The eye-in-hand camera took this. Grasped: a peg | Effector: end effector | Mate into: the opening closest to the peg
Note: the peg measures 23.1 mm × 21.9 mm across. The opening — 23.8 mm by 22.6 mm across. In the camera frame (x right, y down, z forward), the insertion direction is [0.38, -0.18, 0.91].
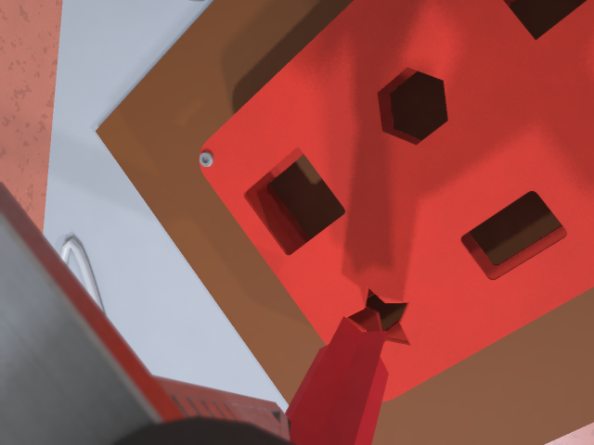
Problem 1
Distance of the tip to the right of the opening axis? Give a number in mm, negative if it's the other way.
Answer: -1.0
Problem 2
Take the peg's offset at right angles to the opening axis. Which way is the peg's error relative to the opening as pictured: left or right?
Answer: Left
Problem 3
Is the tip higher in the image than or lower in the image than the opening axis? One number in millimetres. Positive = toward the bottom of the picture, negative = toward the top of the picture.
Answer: 1.0
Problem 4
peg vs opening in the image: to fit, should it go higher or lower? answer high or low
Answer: high
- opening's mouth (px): [379, 321]
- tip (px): [357, 350]
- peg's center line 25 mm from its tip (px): [342, 388]
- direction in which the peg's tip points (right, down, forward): [0.26, -0.20, 0.94]
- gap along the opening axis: 25.1 mm
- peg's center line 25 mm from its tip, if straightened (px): [331, 385]
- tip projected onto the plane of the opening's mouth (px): [376, 323]
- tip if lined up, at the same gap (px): [360, 348]
